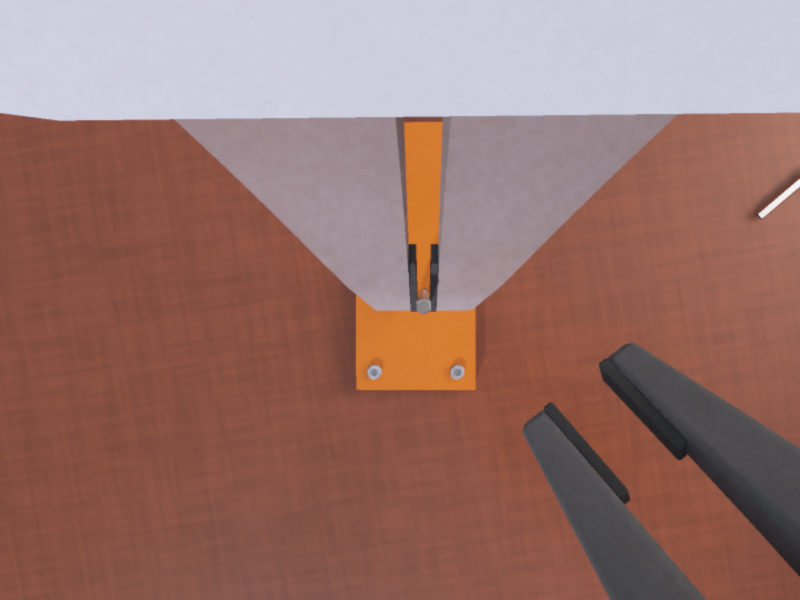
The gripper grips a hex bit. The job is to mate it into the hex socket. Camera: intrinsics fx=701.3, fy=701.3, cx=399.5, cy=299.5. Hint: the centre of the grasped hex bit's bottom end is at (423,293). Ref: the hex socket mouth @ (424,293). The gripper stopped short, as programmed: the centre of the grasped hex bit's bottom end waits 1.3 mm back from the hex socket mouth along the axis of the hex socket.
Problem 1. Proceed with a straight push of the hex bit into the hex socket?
Yes. It's lined up and straight, so guide it straight in.

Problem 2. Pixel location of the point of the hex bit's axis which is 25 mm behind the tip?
(423,296)

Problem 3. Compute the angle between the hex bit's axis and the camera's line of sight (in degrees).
2

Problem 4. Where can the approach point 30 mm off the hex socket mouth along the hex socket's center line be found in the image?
(424,297)

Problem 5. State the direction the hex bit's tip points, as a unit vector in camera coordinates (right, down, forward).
[0.03, -0.04, 1.00]

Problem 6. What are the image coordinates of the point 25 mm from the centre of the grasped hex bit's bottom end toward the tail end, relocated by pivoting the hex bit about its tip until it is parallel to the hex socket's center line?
(424,296)
